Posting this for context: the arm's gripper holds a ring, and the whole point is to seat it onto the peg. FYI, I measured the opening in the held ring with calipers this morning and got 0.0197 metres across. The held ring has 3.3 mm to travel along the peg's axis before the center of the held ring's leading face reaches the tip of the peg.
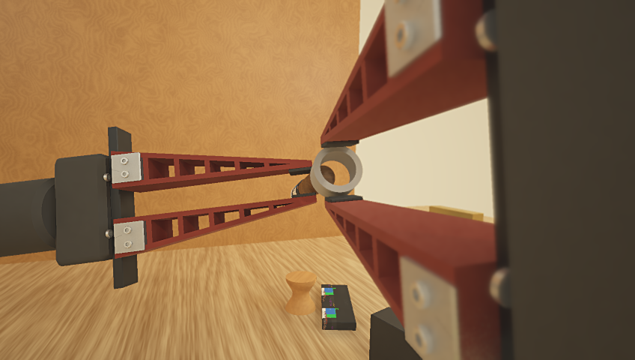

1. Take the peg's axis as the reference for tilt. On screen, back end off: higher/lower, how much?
Higher, 10.7°

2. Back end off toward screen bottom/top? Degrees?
Toward screen top, 10.7°

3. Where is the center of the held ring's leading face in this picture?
[333, 176]

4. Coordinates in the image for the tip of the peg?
[322, 177]

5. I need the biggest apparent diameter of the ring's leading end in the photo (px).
46 px

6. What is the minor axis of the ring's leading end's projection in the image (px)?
43 px

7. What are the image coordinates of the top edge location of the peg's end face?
[322, 165]

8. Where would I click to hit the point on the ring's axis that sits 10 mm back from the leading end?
[336, 170]

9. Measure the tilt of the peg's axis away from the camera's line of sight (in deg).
13.7°

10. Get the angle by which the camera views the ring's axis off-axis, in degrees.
22.3°

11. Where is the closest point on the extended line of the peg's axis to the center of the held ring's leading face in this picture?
[324, 176]

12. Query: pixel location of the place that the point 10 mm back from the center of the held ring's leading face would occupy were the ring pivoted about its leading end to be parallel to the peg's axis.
[337, 174]
